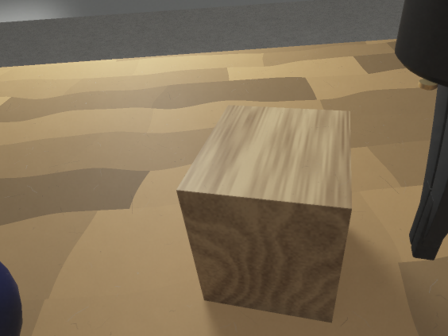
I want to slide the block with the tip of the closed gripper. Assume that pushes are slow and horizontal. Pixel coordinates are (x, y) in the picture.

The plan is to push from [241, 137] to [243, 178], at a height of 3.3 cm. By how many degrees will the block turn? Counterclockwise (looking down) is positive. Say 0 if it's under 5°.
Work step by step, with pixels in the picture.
In the picture, it goes mostly down.
The center of mass is at [276, 206].
The push's line passes left of the center of mass.
Pushing down, left of the center of mass, turns it counterclockwise.
Answer: 14
